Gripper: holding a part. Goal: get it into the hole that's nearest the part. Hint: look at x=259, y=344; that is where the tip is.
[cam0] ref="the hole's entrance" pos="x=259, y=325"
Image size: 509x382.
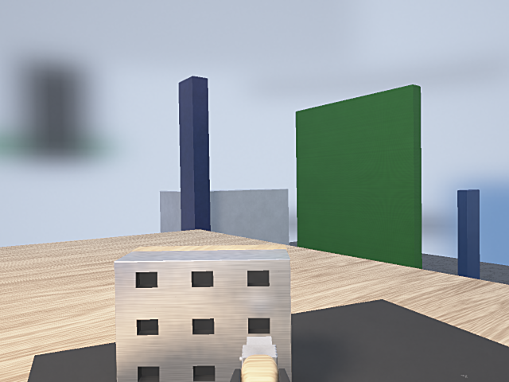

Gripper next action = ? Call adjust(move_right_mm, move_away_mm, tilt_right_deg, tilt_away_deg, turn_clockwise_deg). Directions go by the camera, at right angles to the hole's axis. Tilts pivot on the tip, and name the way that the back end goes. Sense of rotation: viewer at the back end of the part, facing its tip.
adjust(0.0, 0.0, 0, 0, 0)
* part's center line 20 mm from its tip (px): x=259, y=362
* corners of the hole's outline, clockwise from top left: x=247, y=318, x=269, y=317, x=270, y=333, x=248, y=333
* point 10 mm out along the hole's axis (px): x=259, y=332
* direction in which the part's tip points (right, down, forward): [0.01, -0.02, 1.00]
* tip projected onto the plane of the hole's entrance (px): x=259, y=325
